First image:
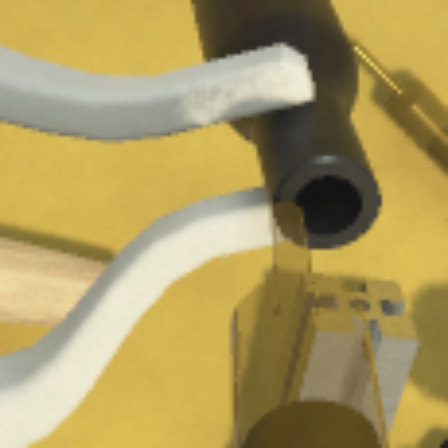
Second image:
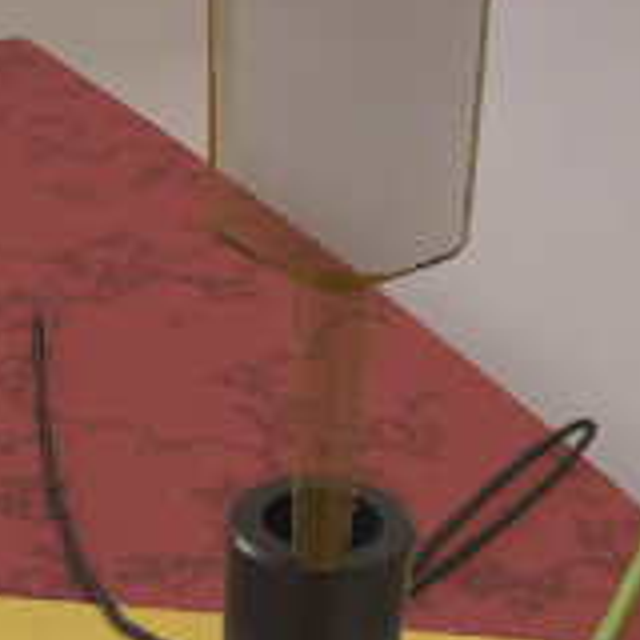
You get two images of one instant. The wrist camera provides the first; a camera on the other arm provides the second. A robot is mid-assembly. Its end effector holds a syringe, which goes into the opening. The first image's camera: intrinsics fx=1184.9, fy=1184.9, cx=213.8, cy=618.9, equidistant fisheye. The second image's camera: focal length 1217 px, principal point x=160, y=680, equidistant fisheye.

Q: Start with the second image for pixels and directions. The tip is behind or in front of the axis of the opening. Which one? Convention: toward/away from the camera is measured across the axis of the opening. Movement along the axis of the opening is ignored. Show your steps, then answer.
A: The second image: tip at x=319, y=555, opening at x=322, y=519
The first image: tip at x=286, y=214, opening at x=327, y=206
Let g be the gap along the axis, d the offset away from the second image's camera, and s the offset to the right in the second image
s ≈ 0.0 mm
In the second image it looks -2.2 mm out along the axis: 0.86 g + 0.52 d = -2.2
In the first image it looks -4.5 mm across the axis (right is positive): 0.99 d - 0.16 s = -4.5
Solving: g = 0.2 mm, d = -4.5 mm
Answer: in front
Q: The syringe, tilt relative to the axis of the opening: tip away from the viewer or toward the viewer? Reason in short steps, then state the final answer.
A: Tip at x=319, y=555
30 mm back along its center line: x=346, y=57
If it were straight, that would be at x=356, y=48
The difference has a component of 7.6 px toward the viewer
At about 3.22 px/mm, that's 7.6 / 3.22 = 2.4 mm
Its tail end leans asin(2.4 / 30) = 5° that way, so its tip points away from the viewer
Answer: away
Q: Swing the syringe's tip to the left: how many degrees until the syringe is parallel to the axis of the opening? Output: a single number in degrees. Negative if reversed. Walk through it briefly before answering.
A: Tip at x=319, y=555
30 mm back along its center line: x=346, y=57
If it were straight, that would be at x=356, y=48
The difference has a component of 8.8 px to the left
At about 20.84 px/mm, that's 8.8 / 20.84 = 0.4 mm
Its tail end leans asin(0.4 / 30) = 1° that way, so its tip points to the right
Answer: 1
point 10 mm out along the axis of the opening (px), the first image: x=343, y=255
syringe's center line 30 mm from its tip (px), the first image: x=304, y=386
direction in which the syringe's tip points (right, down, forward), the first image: [-0.01, -0.77, 0.63]
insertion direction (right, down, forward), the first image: [-0.09, -0.77, 0.63]
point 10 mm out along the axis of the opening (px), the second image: x=334, y=375
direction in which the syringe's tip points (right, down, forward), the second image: [0.03, 0.73, 0.69]
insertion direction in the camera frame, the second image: [0.00, 0.78, 0.63]
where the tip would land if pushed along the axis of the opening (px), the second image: x=319, y=558
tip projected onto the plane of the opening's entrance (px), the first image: x=286, y=212
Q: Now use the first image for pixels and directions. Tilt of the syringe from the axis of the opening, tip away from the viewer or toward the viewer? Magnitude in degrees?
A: away, 1°
